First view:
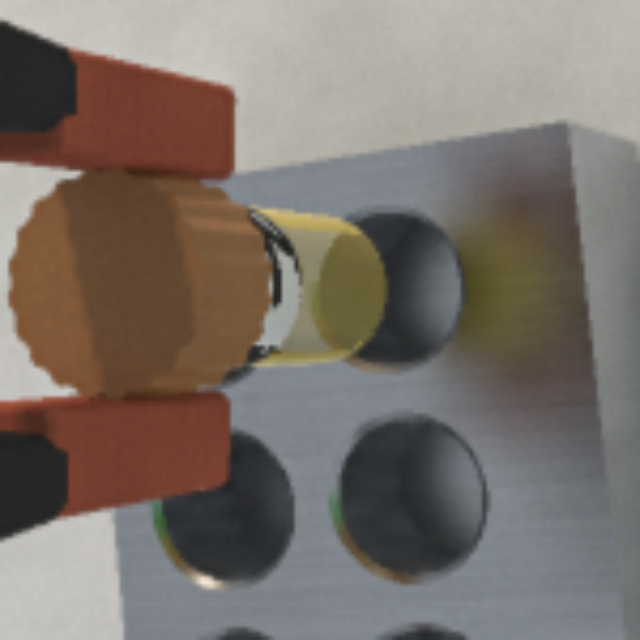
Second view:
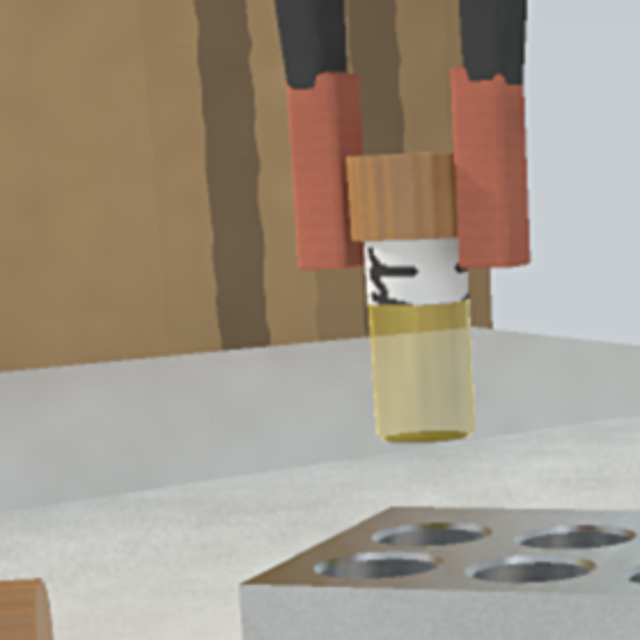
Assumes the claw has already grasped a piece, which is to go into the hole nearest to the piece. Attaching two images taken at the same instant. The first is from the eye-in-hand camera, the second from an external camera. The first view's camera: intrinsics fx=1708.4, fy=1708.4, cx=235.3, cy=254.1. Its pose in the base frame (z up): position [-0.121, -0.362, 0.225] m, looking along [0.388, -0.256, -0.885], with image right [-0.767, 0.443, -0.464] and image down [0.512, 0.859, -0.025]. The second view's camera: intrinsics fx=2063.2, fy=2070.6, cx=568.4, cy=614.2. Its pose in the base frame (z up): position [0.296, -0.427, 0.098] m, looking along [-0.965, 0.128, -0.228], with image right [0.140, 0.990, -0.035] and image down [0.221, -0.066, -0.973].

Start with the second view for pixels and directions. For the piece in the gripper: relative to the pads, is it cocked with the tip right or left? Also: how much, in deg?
Right, 0.3°
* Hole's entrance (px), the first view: (385, 289)
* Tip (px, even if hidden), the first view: (322, 289)
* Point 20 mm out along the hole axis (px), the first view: (315, 288)
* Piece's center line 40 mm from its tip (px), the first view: (140, 284)
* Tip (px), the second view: (426, 436)
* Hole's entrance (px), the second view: (432, 534)
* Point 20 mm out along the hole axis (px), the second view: (426, 417)
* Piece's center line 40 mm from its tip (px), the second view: (412, 194)
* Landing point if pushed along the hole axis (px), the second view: (431, 534)
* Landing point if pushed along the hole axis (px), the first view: (379, 290)
